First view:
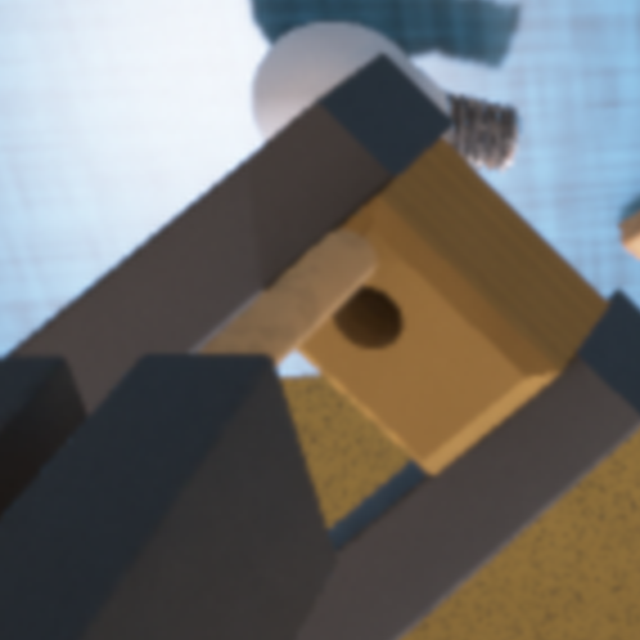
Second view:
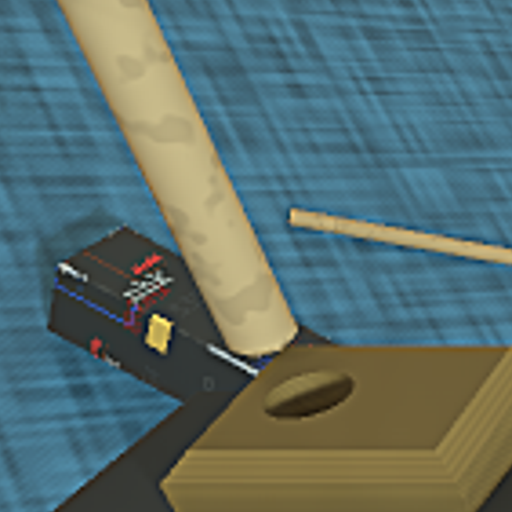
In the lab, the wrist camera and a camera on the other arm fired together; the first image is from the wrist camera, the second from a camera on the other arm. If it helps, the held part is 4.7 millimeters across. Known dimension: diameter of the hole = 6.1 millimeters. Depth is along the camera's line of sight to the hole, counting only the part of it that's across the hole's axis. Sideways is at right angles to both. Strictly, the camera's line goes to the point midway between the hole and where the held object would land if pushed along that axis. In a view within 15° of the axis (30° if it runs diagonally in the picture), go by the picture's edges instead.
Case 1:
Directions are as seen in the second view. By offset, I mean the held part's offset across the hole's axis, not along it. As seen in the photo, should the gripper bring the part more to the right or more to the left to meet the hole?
It should bring it more to the right.
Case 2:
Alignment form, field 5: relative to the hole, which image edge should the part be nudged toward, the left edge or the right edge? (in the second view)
Right edge
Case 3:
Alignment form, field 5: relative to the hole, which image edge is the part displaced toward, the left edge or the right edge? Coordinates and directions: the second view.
Left edge
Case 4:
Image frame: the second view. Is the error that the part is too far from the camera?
Yes
